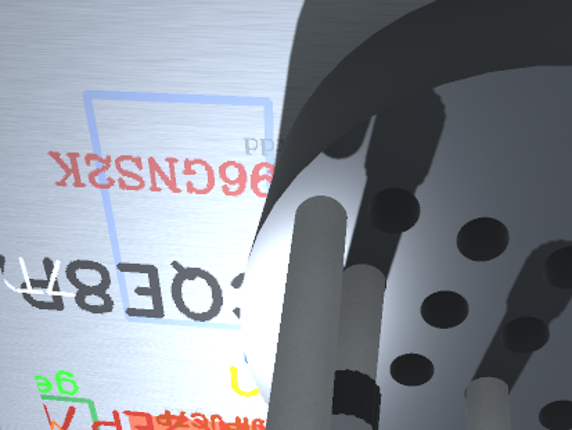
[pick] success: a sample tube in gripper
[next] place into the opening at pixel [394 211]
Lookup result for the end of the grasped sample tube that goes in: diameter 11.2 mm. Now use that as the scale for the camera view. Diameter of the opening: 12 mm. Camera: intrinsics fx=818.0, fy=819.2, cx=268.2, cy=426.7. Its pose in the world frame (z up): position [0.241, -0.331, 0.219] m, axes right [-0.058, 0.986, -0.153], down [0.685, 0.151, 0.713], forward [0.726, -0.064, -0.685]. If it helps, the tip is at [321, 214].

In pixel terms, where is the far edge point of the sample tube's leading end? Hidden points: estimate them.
[319, 232]
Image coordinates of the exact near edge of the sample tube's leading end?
[323, 195]
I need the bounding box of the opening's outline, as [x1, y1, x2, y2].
[368, 187, 420, 233]
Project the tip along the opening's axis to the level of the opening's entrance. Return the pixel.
[328, 182]
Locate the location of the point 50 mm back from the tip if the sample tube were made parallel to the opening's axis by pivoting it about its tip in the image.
[290, 369]
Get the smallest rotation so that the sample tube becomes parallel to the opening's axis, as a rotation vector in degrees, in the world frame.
[3, -8, 0]
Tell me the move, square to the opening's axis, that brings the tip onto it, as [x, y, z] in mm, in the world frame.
[5.1, 15.9, 0.0]
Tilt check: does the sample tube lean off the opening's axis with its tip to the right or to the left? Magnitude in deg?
left, 3°
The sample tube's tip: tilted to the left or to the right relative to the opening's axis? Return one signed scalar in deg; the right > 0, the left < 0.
-3
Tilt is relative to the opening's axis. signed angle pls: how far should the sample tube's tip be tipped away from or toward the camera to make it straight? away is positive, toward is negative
+8°
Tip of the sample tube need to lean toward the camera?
No
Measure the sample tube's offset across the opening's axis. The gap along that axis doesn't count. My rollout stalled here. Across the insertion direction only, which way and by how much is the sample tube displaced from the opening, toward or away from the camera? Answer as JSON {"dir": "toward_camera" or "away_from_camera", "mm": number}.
{"dir": "toward_camera", "mm": 5}
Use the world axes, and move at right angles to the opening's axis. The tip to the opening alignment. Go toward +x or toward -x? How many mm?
+x, 5 mm
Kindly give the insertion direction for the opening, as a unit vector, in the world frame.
[0.00, 0.00, -1.00]
